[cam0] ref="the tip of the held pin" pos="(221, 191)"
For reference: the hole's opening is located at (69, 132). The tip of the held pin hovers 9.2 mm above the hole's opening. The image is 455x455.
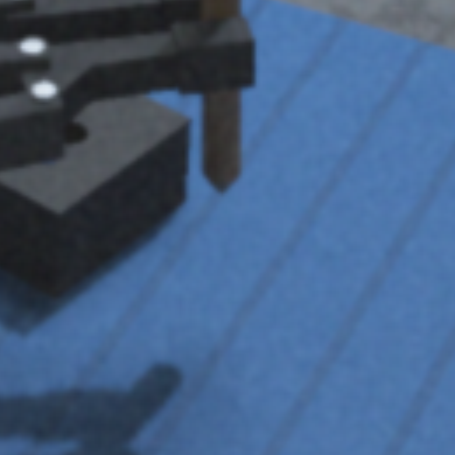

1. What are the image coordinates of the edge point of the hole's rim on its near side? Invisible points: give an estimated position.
(68, 144)
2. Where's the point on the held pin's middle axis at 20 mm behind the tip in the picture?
(221, 114)
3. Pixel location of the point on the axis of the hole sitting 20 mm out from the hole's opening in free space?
(72, 59)
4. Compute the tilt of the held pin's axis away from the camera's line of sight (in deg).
52.1°
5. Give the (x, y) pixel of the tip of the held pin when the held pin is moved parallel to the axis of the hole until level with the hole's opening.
(218, 225)
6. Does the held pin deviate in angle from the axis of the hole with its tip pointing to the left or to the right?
right
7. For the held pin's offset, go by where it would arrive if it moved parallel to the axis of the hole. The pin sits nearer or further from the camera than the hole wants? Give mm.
Nearer, 30 mm.
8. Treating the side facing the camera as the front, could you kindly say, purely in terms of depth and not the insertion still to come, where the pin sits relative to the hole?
In front of it
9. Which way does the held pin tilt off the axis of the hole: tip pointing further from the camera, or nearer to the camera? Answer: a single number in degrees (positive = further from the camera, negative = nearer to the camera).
0.8
